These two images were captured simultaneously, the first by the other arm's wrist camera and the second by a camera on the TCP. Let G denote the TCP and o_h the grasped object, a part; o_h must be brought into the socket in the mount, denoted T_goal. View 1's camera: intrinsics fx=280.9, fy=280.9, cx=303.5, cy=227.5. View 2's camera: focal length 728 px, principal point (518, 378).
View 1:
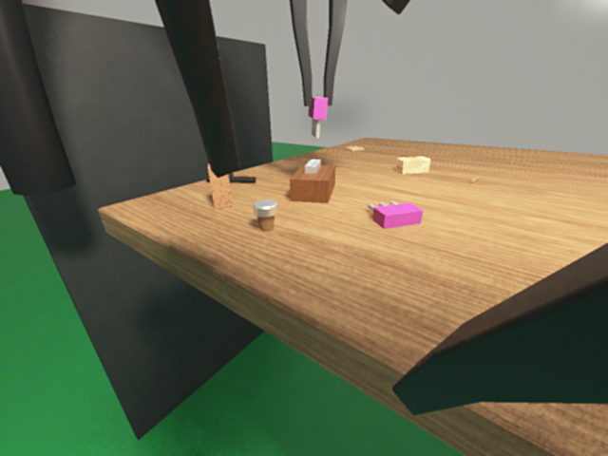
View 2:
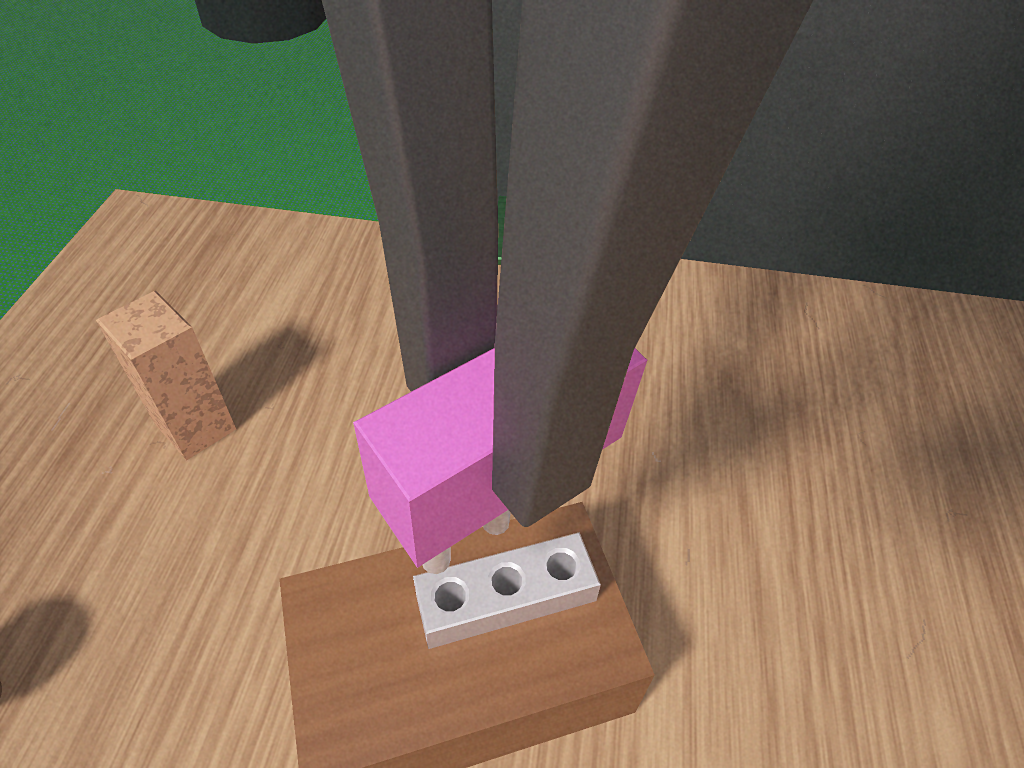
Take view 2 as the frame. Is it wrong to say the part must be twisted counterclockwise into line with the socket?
Yes
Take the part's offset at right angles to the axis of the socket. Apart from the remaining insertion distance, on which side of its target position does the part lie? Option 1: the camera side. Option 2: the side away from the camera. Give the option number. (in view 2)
1
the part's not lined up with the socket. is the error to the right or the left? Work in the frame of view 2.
to the left
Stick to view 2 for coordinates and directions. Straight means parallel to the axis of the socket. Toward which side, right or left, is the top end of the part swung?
right
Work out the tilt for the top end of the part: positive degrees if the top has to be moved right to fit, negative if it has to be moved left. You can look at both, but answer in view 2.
-1.7°
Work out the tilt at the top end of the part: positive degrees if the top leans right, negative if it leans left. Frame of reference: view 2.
+1.7°
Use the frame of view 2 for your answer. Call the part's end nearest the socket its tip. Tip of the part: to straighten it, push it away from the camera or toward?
Toward
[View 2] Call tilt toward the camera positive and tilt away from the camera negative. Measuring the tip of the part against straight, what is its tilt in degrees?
-4.2°
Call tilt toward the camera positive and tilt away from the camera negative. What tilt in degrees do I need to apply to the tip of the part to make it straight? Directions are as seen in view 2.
+4.2°
